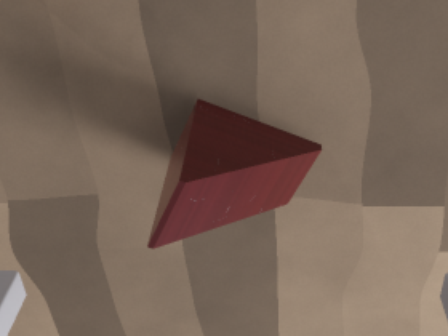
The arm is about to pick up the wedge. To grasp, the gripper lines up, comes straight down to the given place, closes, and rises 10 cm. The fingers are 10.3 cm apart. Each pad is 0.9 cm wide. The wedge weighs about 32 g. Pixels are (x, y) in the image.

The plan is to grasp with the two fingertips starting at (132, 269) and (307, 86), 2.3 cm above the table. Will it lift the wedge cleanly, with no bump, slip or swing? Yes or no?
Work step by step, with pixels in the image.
Way in: clear.
The fingers overlap it by 1.7 cm from their tips.
Width at the pads: 3.1 cm
Once gripped, the pads press on it about 10° from head-on.
Weight: about 32 g
Center of mass: (224, 171), 0.4 cm horizontally from the middle of where it's gripped
The pads can hold that.
Answer: Yes
